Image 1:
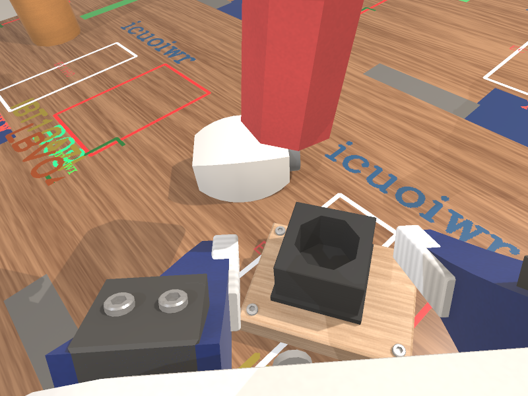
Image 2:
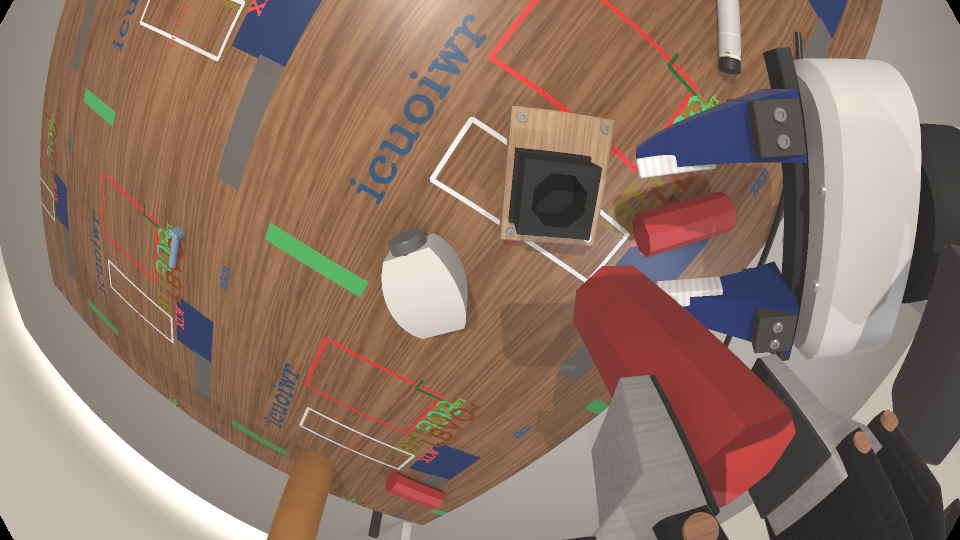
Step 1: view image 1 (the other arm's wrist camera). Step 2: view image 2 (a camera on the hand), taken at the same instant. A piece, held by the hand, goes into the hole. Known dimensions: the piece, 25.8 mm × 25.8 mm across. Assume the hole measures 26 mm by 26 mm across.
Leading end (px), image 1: (288, 118)
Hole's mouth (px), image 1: (327, 241)
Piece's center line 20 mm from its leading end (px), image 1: (296, 55)
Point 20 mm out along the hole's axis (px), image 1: (330, 211)
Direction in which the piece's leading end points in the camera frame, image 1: [-0.05, 0.63, 0.77]
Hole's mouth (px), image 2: (559, 201)
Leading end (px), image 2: (612, 304)
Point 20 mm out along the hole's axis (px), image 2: (570, 214)
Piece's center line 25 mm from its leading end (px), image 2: (645, 346)
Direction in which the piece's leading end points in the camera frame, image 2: [0.00, -0.34, 0.94]
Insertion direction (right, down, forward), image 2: [0.00, -0.45, 0.89]
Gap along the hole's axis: 65.8 mm
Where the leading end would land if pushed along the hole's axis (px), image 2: (566, 231)
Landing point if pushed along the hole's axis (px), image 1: (290, 244)
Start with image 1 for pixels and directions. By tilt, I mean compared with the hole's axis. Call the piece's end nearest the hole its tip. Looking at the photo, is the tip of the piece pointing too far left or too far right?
It's pointing too far left.
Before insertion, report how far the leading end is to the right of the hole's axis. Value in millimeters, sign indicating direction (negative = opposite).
-15.4
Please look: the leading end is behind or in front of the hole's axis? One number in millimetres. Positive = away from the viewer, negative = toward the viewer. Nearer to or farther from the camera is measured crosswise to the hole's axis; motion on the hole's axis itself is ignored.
-2.6
